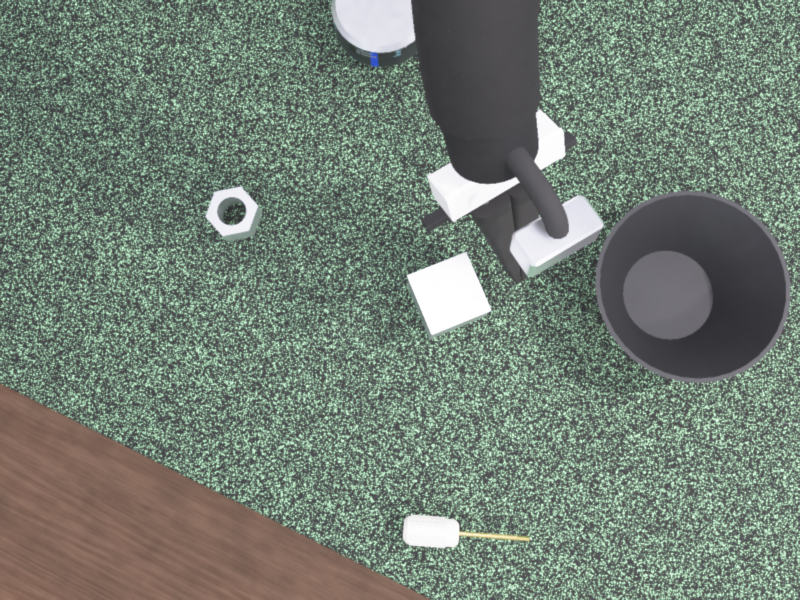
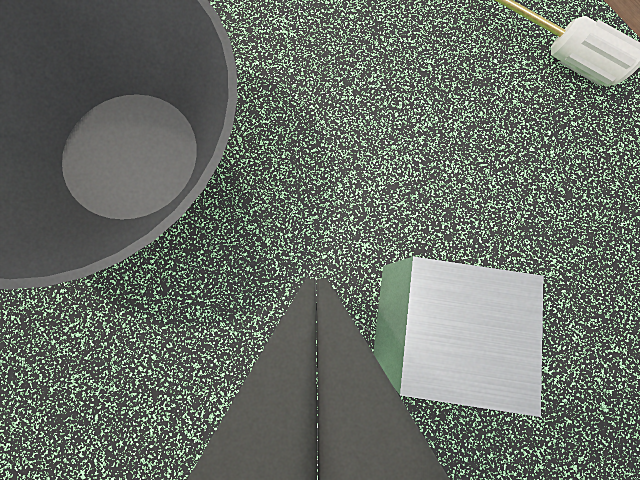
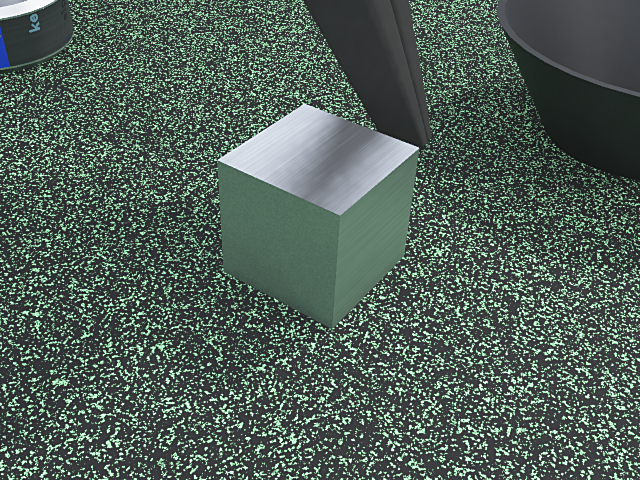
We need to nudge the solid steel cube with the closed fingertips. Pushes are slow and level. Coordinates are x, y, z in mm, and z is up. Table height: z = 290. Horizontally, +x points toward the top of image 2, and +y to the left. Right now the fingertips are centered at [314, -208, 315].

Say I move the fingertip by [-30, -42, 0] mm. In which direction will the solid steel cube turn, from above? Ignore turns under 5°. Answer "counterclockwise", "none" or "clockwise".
counterclockwise

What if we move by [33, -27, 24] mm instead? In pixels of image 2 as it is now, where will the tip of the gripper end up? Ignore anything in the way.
[385, 207]

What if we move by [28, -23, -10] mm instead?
[361, 235]

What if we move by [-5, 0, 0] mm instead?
[316, 303]
